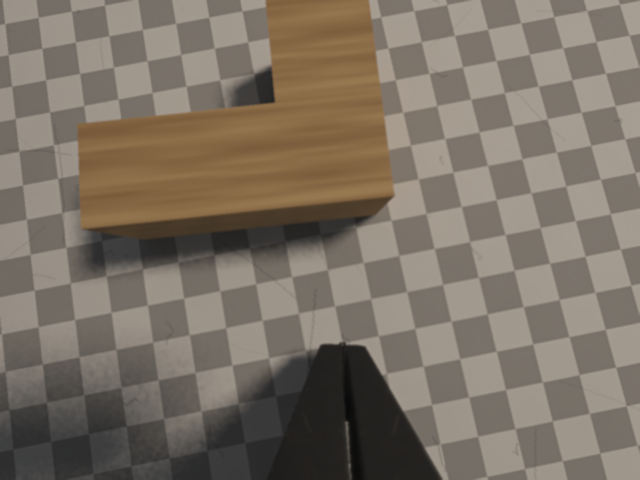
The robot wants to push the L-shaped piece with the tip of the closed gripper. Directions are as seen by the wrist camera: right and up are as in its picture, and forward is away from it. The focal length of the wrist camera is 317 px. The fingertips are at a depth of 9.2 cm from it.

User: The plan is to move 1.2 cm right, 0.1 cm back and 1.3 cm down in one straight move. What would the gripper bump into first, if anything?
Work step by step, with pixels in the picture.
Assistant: Path of the gripper's tip: [341, 353] to [384, 401]
Height above the table: 1.2 cm to 1.2 cm
Nothing is in the way.
Answer: Nothing

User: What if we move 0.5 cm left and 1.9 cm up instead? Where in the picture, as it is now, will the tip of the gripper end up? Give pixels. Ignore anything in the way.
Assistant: [325, 286]
